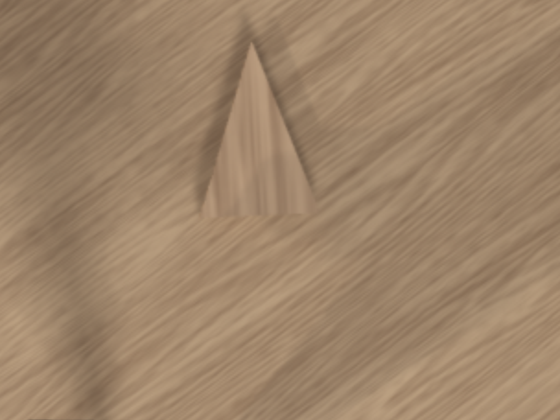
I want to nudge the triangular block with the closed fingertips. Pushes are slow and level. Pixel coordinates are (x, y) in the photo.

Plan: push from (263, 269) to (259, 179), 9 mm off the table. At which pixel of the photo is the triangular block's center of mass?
(256, 157)

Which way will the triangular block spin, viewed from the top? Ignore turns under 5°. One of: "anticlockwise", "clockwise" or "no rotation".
no rotation
